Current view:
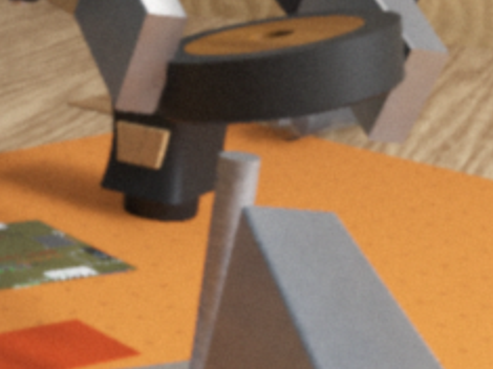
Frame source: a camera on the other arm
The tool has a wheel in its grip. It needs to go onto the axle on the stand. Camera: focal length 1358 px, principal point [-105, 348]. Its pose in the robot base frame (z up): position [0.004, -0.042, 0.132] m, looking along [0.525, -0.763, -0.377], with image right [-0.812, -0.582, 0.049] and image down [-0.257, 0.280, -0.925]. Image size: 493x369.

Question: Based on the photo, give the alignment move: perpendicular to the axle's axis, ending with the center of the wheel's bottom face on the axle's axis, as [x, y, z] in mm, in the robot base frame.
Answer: [7.7, -4.5, 0.0]

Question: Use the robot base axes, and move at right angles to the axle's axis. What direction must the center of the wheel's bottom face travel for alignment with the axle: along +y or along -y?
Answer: -y

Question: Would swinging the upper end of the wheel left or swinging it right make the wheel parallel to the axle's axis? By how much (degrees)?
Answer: 13.9 deg right

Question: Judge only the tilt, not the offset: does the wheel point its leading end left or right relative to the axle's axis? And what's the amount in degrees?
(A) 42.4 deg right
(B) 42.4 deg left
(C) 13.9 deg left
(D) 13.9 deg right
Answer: D

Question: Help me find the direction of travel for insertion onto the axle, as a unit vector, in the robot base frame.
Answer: [0.00, 0.00, -1.00]

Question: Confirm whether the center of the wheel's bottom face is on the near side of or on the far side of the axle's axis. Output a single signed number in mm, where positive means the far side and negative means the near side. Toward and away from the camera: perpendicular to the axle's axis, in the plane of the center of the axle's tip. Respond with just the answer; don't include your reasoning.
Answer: -7
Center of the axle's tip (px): [240, 156]
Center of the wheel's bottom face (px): [278, 95]
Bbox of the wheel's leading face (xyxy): [158, 68, 405, 126]
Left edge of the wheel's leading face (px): [158, 111]
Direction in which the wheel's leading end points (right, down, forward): [0.19, 0.93, 0.32]
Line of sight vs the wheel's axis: 78.9 deg
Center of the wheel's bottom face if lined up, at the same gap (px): [250, 86]
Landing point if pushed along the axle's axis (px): [267, 166]
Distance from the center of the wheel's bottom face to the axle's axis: 9 mm
